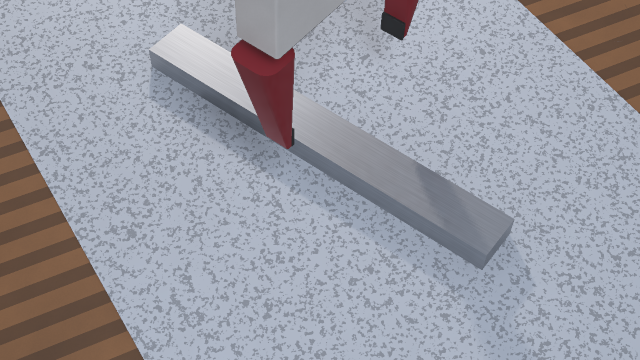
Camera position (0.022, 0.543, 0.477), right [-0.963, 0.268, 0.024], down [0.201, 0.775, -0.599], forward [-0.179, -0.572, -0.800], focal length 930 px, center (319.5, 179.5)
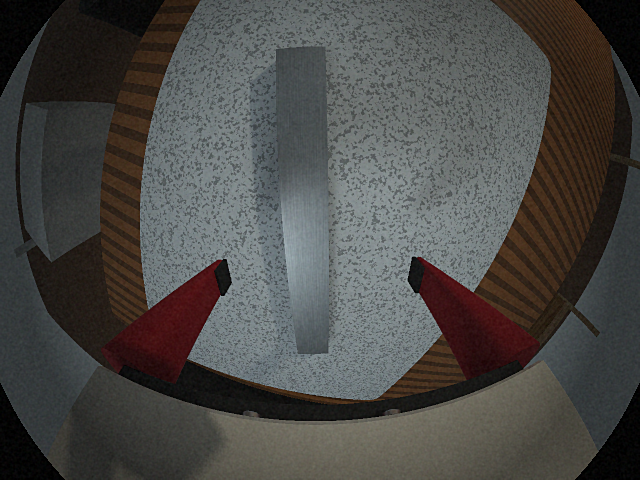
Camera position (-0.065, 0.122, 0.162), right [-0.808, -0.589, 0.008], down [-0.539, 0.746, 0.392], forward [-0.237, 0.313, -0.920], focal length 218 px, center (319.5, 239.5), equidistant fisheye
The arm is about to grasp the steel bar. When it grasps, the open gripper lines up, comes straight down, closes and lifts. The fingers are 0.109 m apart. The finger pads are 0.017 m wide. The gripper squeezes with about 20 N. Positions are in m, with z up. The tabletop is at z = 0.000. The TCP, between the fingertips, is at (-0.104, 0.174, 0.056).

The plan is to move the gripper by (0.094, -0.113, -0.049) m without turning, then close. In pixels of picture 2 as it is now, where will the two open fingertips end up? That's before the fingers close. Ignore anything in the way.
(231, 55) and (381, 50)

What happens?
It swings in the fingers, since they grip too far from its center of mass.
